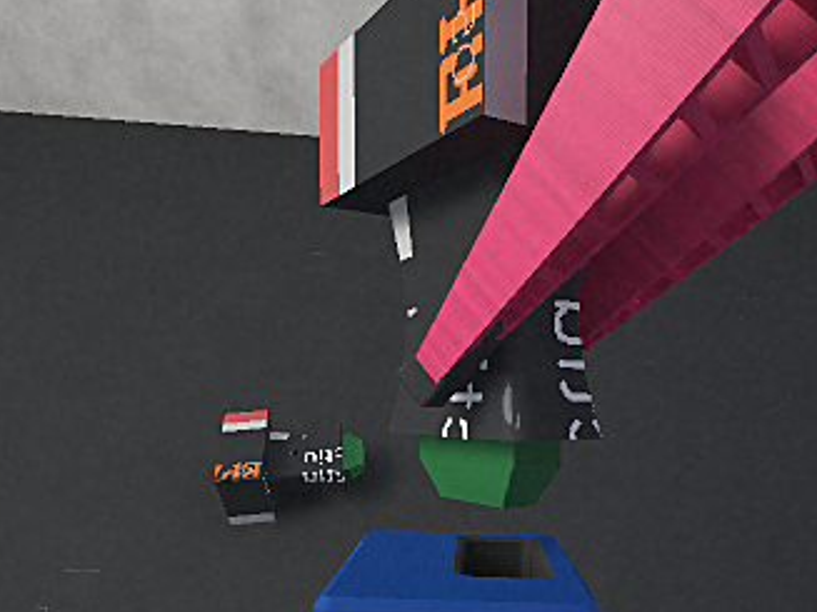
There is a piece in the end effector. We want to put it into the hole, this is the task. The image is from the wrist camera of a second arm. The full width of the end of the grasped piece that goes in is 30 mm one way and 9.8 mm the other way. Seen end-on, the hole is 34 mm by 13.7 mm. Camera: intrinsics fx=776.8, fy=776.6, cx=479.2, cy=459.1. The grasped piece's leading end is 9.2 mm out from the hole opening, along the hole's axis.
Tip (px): (485,500)
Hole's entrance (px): (500,553)
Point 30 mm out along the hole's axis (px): (507,379)
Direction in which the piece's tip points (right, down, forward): [-0.01, 1.00, 0.07]
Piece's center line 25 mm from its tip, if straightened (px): (490,353)
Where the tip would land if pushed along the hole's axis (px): (483,553)
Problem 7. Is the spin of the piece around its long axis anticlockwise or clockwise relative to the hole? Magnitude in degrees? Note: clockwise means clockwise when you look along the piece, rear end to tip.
32° anticlockwise
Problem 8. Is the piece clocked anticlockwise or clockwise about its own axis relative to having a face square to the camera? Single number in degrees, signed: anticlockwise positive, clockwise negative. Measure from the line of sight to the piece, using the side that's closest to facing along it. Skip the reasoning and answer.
33
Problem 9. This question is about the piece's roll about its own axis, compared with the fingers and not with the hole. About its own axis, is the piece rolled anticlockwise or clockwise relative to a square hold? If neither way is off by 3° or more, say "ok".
Clockwise
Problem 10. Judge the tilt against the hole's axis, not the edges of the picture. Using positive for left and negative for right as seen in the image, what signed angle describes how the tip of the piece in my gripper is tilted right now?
-2°
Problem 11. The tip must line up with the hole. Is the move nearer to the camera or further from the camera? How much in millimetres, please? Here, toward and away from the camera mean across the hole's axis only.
0.2 mm further
